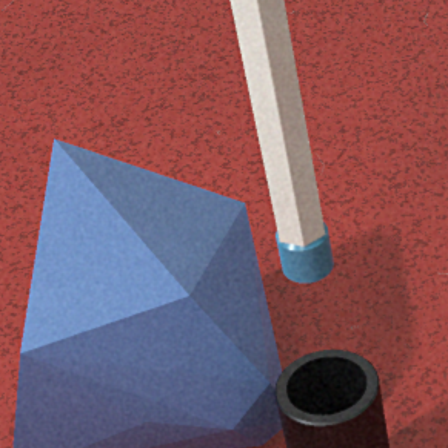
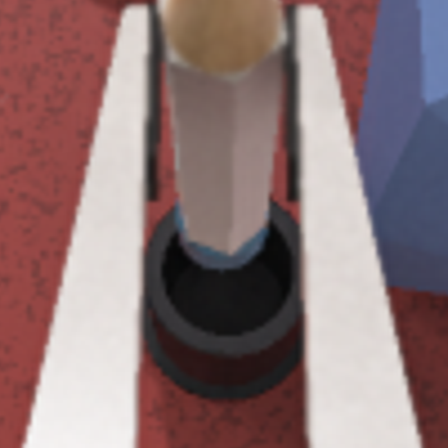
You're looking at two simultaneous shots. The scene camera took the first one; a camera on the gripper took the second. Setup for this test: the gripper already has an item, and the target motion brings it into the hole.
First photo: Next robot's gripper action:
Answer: It's lined up and straight, so push it straight in.
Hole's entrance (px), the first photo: [326, 385]
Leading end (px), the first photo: [308, 269]
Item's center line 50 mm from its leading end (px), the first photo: [271, 73]
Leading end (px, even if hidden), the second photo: [222, 227]
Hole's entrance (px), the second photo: [227, 270]
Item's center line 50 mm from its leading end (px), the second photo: [222, 132]
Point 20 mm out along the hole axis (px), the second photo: [228, 244]
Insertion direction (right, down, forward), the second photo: [0.00, 0.26, 0.96]
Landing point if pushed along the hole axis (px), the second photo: [222, 275]
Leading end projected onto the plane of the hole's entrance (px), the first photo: [331, 386]
